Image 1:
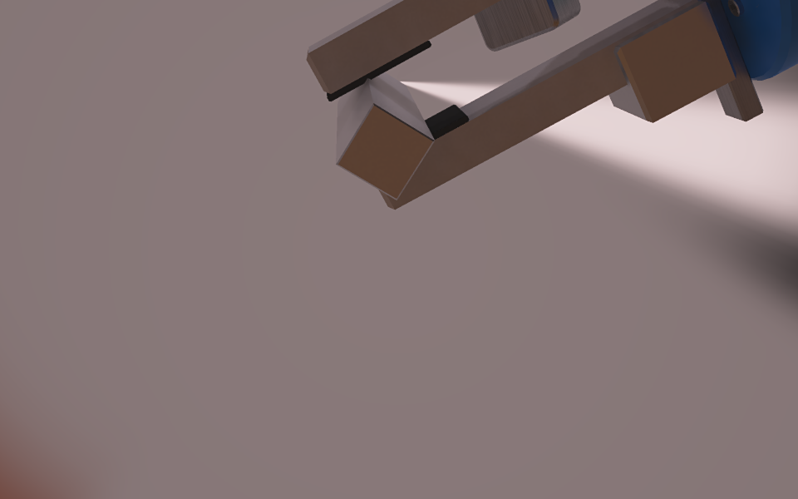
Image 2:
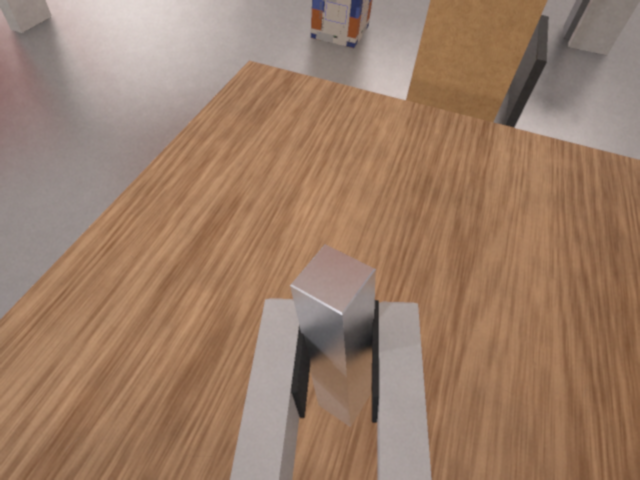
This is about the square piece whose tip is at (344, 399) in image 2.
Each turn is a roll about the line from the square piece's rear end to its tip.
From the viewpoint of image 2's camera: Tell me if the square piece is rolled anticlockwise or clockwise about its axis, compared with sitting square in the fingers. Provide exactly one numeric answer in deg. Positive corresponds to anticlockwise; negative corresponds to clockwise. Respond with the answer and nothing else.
-30
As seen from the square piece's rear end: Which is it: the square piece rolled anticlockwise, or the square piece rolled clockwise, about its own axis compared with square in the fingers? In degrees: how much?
clockwise, 30 degrees
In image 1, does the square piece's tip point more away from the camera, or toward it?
toward
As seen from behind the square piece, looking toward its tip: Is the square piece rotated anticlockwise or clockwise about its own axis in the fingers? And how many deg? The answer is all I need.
clockwise, 30 degrees
